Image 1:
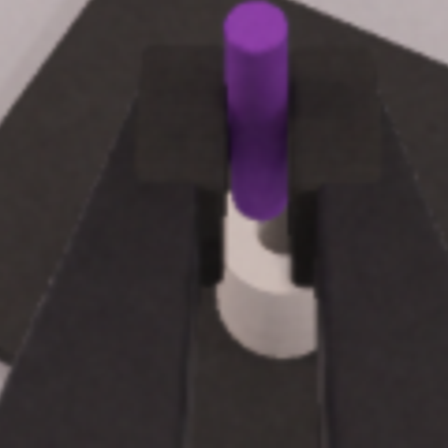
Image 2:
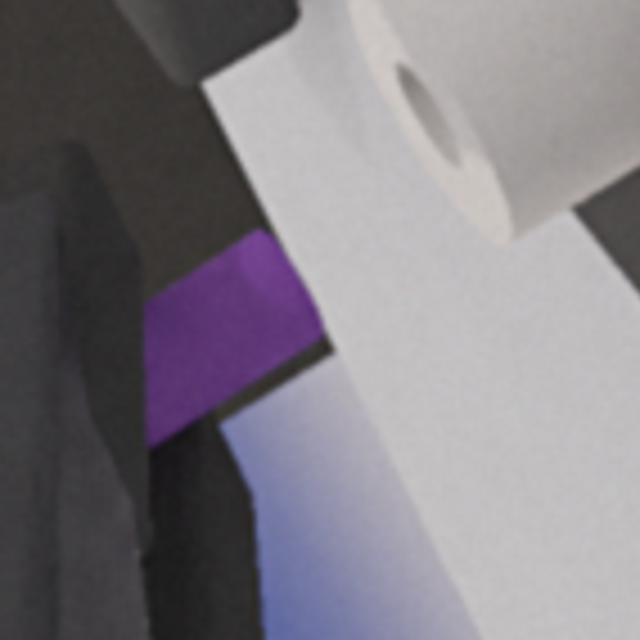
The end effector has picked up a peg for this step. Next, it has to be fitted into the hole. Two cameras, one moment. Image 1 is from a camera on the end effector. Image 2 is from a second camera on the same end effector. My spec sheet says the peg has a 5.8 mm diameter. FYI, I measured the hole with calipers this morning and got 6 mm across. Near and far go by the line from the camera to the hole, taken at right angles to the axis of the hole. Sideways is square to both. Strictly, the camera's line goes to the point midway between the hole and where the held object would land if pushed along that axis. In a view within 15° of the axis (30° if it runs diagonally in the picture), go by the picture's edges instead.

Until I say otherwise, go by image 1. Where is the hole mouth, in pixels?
(283, 229)
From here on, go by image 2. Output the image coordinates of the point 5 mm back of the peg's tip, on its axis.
(208, 335)
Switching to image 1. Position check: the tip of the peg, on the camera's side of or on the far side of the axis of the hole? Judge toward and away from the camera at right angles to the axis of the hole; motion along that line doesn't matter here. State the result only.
camera's side
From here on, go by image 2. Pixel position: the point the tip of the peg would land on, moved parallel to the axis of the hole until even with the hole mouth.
(467, 174)
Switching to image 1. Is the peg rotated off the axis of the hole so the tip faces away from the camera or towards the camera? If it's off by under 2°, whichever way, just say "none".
none
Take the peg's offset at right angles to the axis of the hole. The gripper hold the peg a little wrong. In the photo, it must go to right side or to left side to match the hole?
Right side
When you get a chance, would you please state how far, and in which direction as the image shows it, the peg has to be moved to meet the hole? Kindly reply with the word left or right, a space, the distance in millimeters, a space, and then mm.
right 2.5 mm
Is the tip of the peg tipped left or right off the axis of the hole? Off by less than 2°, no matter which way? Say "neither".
neither
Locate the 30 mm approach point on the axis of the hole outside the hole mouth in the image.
(287, 62)
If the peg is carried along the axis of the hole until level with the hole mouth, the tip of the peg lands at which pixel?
(259, 249)
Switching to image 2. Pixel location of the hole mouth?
(428, 115)
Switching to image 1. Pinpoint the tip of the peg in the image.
(259, 196)
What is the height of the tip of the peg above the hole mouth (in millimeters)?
10.1
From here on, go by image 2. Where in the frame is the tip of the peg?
(294, 279)
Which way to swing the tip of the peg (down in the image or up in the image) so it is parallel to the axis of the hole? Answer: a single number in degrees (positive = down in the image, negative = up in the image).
1
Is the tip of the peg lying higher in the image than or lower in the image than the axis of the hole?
lower
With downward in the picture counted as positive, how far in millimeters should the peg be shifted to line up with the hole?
-3.4 mm
